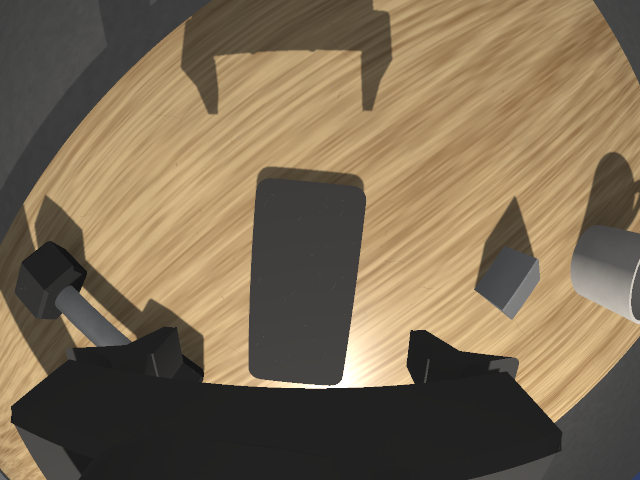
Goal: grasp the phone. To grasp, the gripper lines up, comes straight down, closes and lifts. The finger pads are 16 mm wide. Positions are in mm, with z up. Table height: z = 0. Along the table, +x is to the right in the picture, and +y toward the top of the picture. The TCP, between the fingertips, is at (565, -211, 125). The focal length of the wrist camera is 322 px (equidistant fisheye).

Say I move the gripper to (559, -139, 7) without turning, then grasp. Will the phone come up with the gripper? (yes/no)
no
